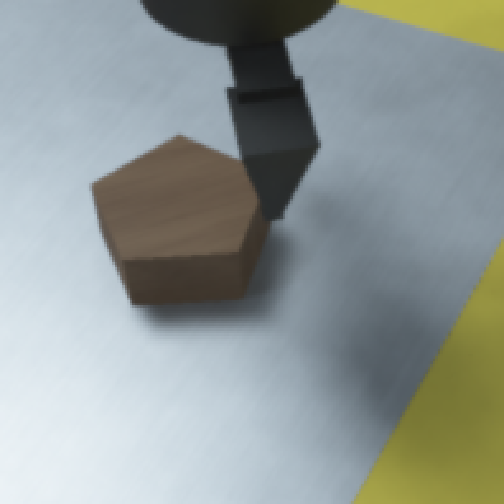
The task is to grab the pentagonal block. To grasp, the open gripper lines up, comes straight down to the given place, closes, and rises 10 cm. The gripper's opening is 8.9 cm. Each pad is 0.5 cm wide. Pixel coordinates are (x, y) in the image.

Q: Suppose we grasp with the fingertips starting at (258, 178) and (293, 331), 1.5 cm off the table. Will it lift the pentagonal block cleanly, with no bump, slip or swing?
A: No.
